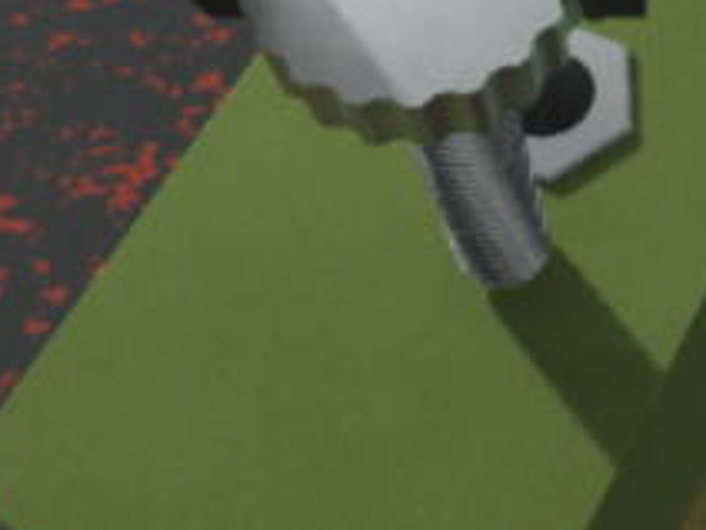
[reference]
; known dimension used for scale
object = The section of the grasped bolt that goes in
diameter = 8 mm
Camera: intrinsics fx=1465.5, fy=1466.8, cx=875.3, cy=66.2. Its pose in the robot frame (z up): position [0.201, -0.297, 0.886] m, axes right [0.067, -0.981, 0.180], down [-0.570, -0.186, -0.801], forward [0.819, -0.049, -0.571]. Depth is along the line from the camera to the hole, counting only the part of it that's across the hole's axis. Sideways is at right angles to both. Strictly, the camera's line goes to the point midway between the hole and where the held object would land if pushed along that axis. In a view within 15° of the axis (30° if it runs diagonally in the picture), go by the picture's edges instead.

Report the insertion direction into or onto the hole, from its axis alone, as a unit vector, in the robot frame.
[0.44, -0.13, -0.89]

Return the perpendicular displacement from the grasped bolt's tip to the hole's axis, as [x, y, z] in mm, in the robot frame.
[13.6, 0.3, 6.7]

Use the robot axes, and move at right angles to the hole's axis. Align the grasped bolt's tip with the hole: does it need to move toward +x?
Yes

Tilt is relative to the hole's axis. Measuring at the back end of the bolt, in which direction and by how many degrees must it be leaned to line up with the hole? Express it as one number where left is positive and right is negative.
+4.7°

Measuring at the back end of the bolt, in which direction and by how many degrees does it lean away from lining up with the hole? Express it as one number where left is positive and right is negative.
-4.7°

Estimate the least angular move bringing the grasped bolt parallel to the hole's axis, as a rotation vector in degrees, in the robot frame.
[-5, 0, -2]

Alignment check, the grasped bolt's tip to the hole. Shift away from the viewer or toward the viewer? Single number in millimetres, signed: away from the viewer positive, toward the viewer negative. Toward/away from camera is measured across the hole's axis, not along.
12.2

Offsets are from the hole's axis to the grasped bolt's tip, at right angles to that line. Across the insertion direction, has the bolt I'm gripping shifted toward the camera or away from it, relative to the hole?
It has shifted toward the camera.

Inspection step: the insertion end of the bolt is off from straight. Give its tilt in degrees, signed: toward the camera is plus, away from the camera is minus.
-3.1°

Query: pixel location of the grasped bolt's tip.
(504, 246)

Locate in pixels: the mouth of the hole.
(546, 93)

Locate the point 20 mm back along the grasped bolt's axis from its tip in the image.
(471, 146)

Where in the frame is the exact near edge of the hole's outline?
(566, 132)

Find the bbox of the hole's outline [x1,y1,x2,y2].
[497, 51, 595, 138]

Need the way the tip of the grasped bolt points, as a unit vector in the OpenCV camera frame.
[-0.10, 0.48, 0.87]

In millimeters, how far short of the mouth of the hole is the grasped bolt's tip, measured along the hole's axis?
0.5 mm

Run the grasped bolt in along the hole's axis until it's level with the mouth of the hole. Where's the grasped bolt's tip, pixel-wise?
(505, 248)
